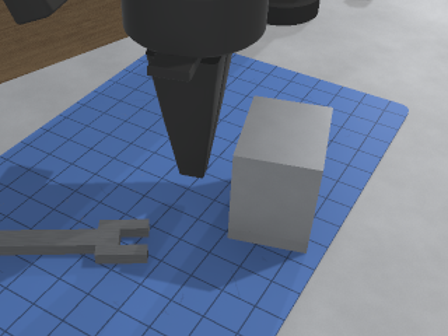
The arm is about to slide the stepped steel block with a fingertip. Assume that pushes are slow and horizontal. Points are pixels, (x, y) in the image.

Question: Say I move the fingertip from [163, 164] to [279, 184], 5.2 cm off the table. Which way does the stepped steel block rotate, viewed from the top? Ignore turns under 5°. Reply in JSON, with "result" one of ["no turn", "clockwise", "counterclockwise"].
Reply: {"result": "counterclockwise"}
